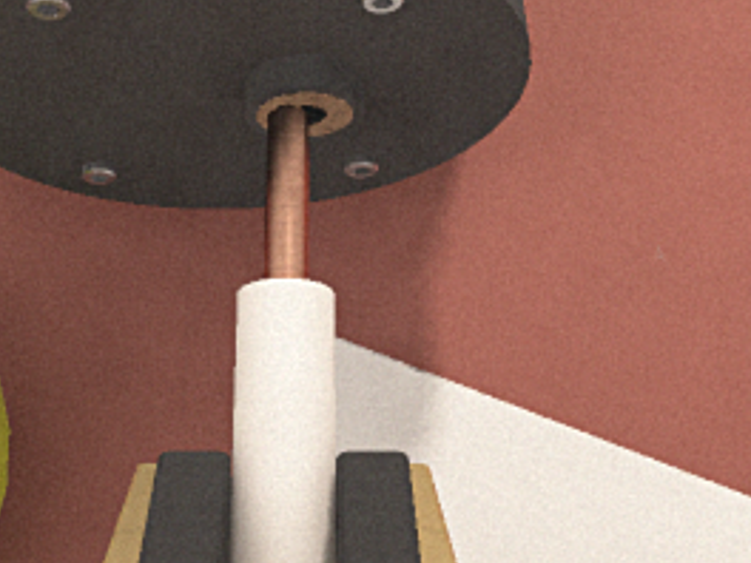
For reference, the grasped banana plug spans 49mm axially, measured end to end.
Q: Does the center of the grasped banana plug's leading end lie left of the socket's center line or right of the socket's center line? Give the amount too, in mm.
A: 1.7 mm left
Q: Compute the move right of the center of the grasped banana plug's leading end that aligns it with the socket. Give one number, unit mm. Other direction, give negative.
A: 1.7
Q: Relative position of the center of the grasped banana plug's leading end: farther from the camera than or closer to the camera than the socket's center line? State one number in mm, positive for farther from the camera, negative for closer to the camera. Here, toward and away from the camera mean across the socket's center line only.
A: -5.4
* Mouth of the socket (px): [304, 115]
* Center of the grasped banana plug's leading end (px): [288, 111]
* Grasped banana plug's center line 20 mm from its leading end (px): [285, 317]
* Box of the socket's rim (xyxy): [283, 105, 326, 125]
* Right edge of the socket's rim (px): [327, 114]
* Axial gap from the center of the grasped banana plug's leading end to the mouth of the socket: 2.2 mm
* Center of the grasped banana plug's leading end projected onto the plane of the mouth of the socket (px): [287, 90]
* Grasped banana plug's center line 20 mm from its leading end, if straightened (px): [293, 316]
